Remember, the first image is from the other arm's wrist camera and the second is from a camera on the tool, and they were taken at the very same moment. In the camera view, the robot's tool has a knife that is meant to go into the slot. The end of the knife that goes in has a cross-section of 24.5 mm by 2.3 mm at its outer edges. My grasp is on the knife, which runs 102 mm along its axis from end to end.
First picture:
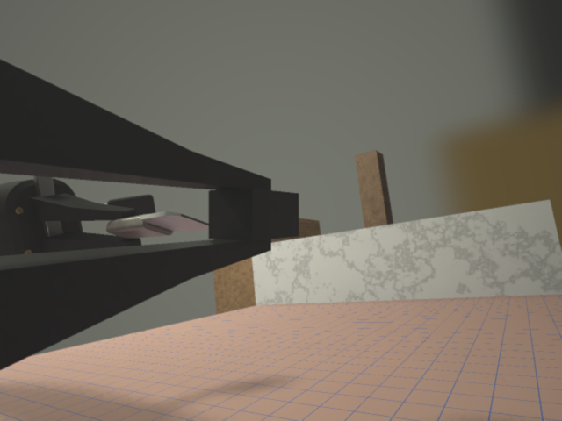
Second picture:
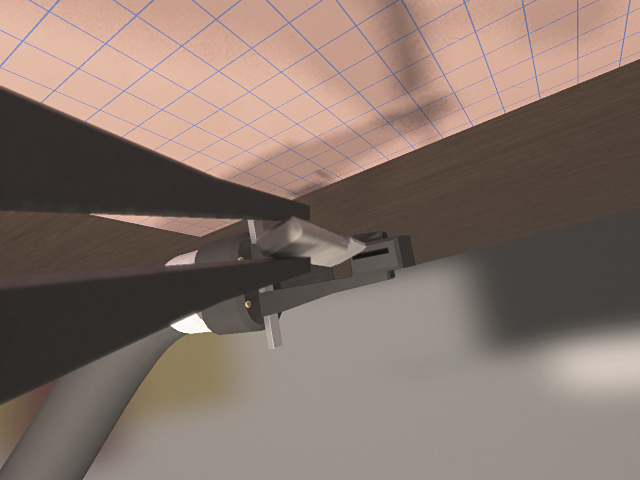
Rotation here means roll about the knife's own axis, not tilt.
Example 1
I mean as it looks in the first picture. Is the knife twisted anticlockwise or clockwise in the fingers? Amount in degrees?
29° clockwise
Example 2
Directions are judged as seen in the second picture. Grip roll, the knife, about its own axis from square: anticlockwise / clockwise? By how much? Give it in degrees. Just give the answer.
29° anticlockwise
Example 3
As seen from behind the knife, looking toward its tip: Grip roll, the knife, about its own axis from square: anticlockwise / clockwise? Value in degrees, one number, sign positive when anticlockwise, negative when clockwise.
29
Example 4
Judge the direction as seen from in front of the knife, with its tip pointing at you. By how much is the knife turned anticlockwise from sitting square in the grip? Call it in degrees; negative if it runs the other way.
-29
